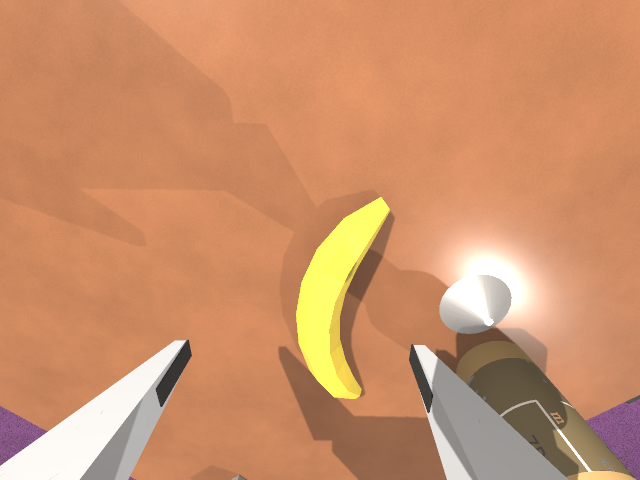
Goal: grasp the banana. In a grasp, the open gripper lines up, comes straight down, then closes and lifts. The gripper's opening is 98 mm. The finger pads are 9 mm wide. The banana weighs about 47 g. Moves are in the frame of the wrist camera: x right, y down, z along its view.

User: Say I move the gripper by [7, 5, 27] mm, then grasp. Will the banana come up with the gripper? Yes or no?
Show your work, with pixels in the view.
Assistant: Open fingertips: [226, 337] and [407, 341]
Their height above the table: 29 mm
Way in: clear.
Between the pads: nothing. They close 6 mm short of it.
Answer: No

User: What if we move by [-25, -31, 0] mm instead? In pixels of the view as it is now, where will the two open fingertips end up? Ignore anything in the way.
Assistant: [134, 278] and [353, 282]

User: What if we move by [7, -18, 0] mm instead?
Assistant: [206, 307] and [426, 311]

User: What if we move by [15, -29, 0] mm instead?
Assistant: [224, 283] and [444, 286]

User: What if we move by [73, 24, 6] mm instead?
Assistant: [352, 395] and [564, 399]
